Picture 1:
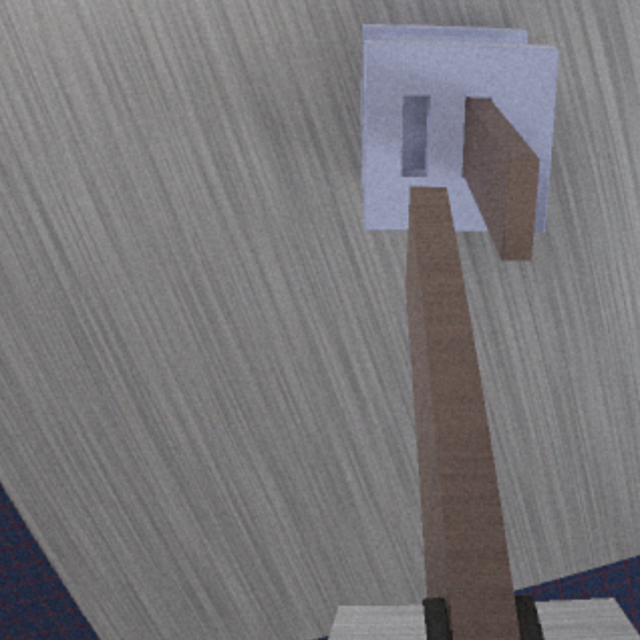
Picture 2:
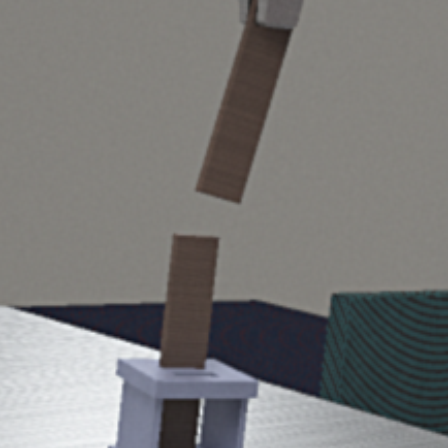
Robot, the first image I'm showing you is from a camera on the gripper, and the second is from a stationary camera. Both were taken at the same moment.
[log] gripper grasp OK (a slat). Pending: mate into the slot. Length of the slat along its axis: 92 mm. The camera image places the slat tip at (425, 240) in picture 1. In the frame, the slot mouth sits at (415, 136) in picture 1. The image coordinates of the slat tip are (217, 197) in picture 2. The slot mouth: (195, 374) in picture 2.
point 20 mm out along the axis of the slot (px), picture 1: (422, 158)
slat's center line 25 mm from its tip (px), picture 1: (437, 340)
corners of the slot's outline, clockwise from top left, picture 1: (403, 95), (430, 96), (427, 177), (401, 176)
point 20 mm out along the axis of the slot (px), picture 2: (200, 325)
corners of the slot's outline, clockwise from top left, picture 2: (170, 372), (214, 373), (220, 376), (176, 375)
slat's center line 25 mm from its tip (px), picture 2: (235, 138)
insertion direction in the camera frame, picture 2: [-0.11, 0.99, 0.03]
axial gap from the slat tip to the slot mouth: 72.8 mm
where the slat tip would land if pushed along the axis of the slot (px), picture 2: (197, 376)
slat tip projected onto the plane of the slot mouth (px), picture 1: (399, 134)
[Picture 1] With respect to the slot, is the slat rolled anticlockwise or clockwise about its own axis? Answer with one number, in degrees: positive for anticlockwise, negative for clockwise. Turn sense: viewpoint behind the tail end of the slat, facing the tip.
0
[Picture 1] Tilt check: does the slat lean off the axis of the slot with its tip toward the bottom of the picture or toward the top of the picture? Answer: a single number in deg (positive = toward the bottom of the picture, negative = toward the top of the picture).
-11
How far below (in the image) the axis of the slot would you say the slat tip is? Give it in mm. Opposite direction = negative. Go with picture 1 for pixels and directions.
-0.6
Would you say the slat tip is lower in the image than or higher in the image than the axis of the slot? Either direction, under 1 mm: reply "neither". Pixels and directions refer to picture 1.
neither
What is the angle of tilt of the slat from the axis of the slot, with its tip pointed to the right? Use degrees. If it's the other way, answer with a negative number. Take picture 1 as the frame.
0
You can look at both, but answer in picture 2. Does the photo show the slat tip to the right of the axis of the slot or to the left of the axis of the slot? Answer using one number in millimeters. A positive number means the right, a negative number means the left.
1.0
